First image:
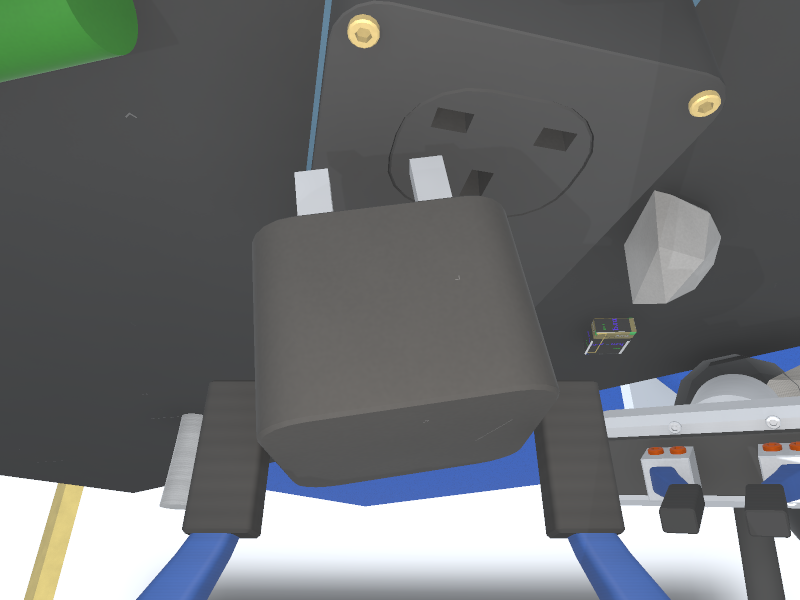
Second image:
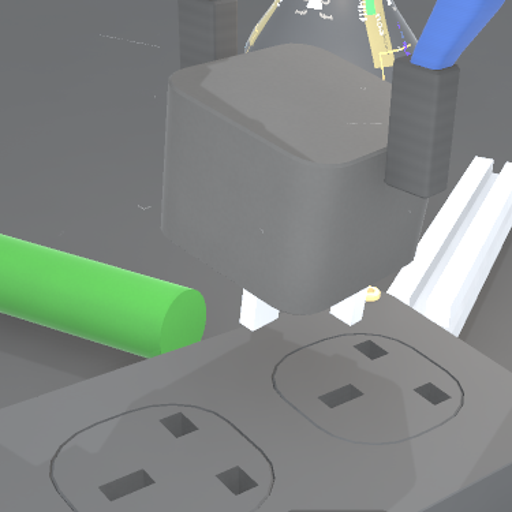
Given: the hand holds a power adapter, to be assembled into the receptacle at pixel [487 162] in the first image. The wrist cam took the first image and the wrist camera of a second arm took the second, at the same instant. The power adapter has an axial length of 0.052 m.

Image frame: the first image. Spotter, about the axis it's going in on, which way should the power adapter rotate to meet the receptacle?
Clockwise

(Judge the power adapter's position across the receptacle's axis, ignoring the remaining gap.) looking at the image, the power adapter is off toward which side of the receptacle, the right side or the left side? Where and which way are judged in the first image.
the left side

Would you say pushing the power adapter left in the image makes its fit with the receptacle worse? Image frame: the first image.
Yes

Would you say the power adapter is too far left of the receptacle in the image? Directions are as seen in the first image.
Yes

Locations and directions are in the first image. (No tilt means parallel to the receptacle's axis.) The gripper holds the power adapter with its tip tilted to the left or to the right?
The tip is tilted to the left.

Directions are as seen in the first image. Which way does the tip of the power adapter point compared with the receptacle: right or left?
Left
